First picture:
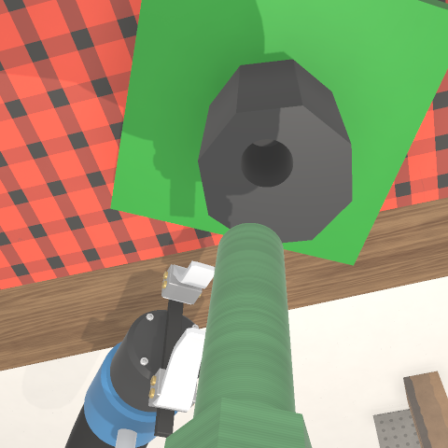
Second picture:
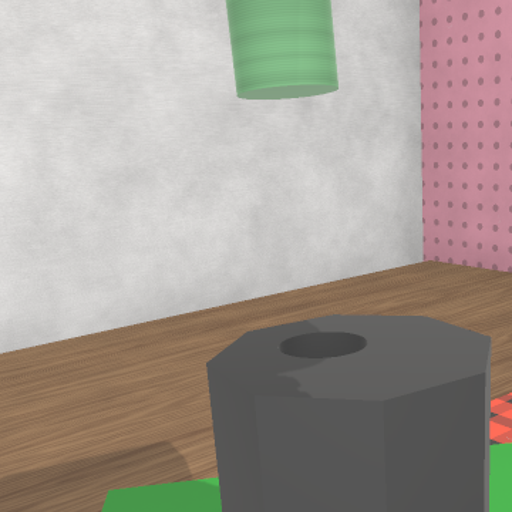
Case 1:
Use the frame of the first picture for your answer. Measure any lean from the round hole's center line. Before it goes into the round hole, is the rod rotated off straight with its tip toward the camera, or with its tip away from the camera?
It's rotated with its tip away from the camera.
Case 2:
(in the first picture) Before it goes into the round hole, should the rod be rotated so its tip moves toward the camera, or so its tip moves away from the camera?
It should be rotated so its tip moves toward the camera.
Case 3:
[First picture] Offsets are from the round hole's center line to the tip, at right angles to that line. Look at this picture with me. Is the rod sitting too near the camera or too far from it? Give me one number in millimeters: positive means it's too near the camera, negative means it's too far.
-4.3 mm
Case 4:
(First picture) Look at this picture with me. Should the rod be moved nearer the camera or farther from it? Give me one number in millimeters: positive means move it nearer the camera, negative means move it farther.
+4.3 mm
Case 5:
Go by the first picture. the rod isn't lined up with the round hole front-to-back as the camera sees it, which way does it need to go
forward, toward the camera
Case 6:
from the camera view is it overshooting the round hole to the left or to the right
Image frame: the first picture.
to the left
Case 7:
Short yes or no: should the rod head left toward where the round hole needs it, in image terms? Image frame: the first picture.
No
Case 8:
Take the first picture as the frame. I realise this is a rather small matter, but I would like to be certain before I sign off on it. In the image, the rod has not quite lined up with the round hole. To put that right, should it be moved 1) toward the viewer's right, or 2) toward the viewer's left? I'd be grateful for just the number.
1
